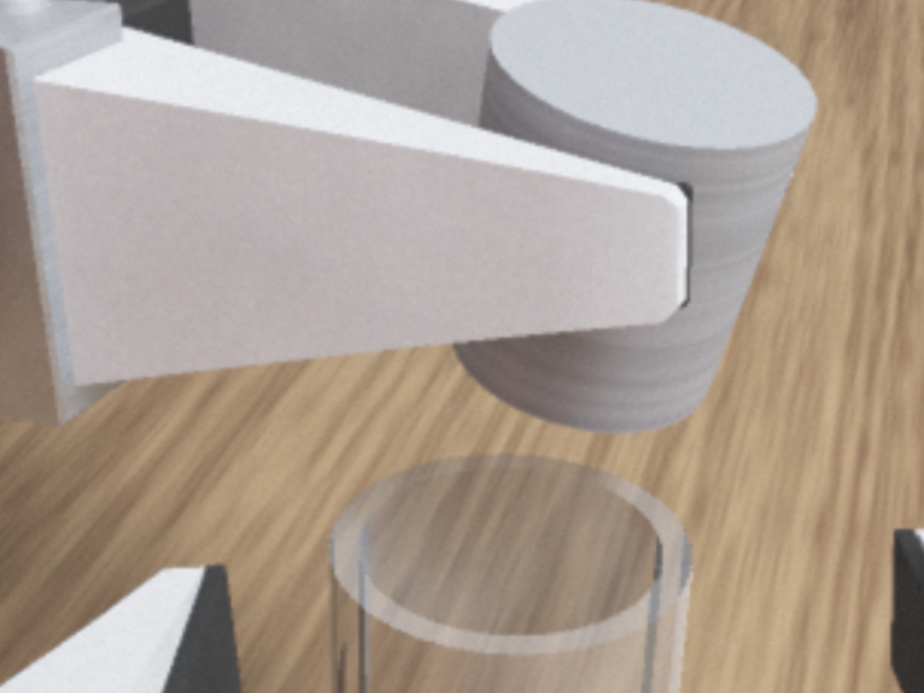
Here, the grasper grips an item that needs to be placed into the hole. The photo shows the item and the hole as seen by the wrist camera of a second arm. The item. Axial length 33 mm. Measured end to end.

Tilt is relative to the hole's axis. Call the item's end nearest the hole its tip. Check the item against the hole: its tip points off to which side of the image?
Left

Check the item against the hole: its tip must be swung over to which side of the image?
Right

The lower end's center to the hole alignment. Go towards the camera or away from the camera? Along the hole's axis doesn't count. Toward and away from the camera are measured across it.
Towards

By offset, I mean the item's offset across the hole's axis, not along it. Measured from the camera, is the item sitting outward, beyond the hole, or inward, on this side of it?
Outward

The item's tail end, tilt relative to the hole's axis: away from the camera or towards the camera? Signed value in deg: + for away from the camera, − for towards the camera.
-6

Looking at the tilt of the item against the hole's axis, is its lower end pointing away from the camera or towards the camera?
Away

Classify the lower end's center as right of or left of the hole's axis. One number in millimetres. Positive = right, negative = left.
6

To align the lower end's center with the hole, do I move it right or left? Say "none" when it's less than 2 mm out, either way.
Left
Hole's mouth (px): [510, 545]
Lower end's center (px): [580, 352]
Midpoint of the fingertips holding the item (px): [742, 190]
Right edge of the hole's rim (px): [663, 553]
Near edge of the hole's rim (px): [503, 635]
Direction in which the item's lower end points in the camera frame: [-0.18, 0.81, 0.56]

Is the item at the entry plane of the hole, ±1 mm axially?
No
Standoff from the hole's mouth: 13 mm
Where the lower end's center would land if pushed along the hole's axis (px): [574, 456]
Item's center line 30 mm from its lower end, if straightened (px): [597, 78]
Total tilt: 11°
